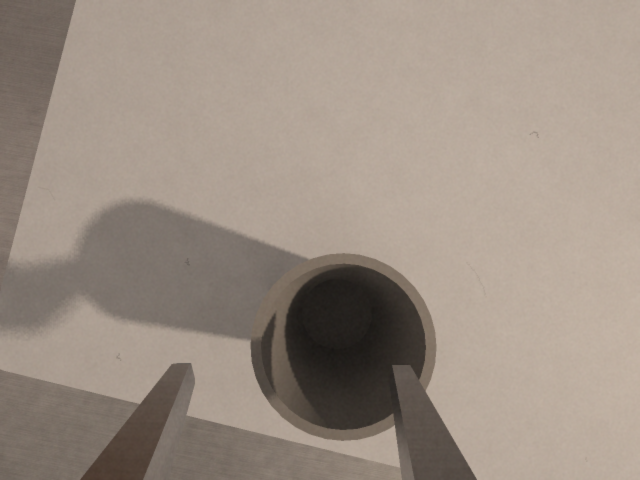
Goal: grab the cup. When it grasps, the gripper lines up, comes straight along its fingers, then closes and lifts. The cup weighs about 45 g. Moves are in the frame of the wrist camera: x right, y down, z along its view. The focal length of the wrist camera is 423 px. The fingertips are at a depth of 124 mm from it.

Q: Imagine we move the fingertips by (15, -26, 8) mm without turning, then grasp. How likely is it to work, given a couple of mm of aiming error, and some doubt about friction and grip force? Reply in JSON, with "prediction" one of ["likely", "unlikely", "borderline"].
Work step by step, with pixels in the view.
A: Open fingertips: (248, 282) and (434, 282)
Their height above the table: 93 mm
Way in: clear.
Between the pads: nothing. They close 8 mm short of it.
Answer: {"prediction": "unlikely"}
